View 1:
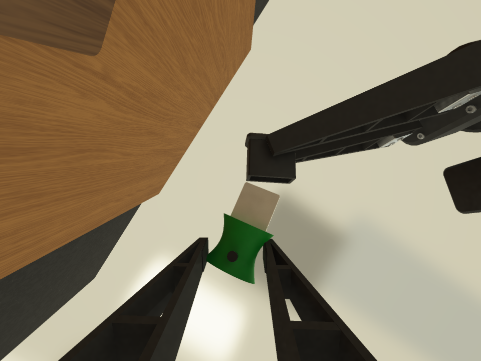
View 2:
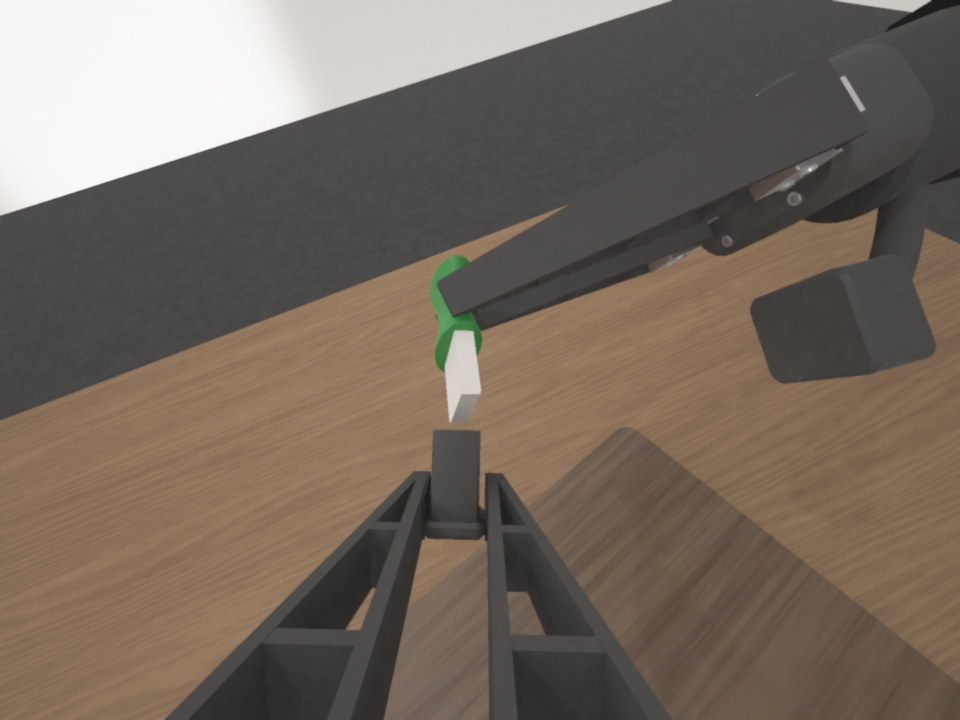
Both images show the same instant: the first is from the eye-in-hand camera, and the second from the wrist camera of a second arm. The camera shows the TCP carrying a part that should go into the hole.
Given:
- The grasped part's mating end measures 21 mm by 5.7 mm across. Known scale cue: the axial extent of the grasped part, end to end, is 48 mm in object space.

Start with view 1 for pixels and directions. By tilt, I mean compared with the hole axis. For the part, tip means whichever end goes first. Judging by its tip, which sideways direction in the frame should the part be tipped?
Left
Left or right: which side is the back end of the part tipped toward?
Left
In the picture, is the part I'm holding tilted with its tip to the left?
No
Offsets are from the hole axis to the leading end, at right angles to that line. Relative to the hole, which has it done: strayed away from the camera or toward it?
toward
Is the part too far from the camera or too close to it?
Too close to the camera, by 2.1 mm.
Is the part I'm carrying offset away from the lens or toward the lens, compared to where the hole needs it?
It's offset toward the lens.
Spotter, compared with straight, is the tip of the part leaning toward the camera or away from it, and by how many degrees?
Toward the camera, 4°
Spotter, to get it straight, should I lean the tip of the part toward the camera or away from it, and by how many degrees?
Away from the camera, 4°
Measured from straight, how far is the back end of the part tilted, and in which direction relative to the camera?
4°, away from the camera
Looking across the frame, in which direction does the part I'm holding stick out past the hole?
To the left.
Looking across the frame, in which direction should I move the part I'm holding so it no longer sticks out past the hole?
To the right.
